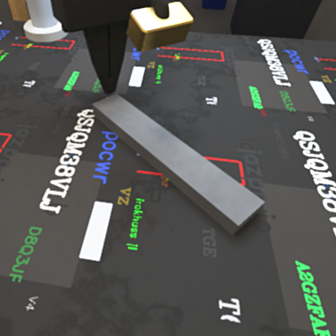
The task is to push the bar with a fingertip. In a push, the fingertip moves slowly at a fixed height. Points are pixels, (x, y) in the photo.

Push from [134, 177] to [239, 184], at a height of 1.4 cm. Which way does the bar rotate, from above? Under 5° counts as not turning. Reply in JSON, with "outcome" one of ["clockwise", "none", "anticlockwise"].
{"outcome": "anticlockwise"}
